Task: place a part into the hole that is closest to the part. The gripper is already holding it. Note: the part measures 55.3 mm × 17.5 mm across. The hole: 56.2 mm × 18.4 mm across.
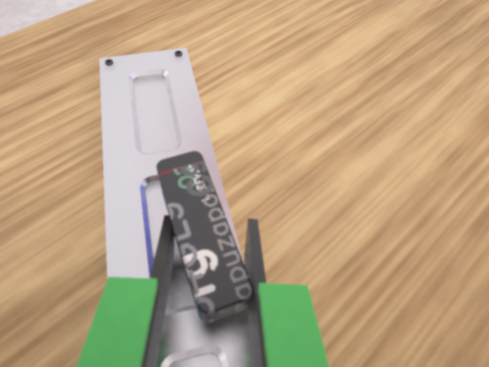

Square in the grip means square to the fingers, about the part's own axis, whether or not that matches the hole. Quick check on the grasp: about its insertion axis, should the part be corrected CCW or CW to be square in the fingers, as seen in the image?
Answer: CW
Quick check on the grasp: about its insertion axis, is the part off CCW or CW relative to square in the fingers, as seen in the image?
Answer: CCW
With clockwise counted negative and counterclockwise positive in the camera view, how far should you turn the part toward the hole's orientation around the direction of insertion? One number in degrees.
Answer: -7°
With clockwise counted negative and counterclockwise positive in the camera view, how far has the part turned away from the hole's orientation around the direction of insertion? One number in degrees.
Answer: +7°
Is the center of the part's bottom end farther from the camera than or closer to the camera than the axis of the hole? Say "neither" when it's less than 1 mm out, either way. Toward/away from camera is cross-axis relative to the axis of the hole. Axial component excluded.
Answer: closer
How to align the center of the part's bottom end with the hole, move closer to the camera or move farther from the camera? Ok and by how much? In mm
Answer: farther, 7.7 mm
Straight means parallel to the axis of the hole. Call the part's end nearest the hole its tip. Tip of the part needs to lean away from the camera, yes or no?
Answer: No
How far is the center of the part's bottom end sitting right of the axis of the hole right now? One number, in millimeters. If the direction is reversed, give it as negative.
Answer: 10.4
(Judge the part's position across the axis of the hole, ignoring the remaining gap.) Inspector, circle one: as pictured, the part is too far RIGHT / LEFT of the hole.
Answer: Right
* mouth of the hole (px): [173, 234]
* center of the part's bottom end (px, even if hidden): [200, 243]
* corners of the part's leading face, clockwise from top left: [162, 189], [199, 179], [245, 307], [202, 323]
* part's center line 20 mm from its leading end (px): [200, 225]
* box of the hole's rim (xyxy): [143, 173, 209, 311]
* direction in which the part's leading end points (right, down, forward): [-0.03, 0.52, 0.85]
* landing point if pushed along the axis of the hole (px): [201, 248]
